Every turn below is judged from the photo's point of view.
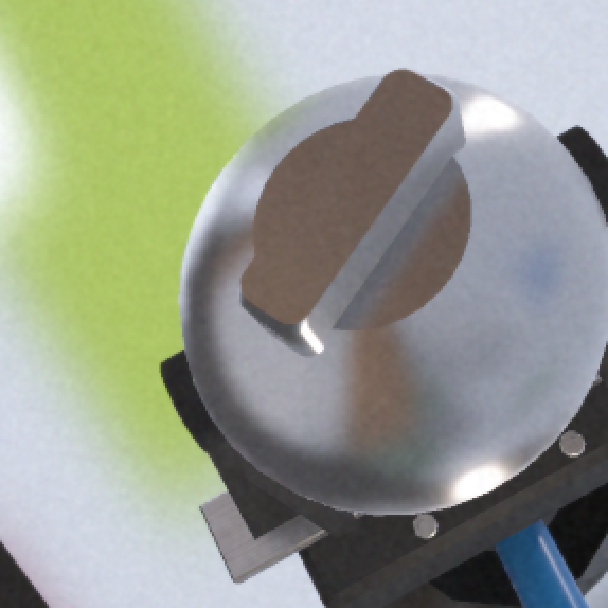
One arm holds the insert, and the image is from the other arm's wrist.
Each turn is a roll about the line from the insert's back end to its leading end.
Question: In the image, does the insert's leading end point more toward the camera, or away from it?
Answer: toward
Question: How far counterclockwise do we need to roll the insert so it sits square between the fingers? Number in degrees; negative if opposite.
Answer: -27
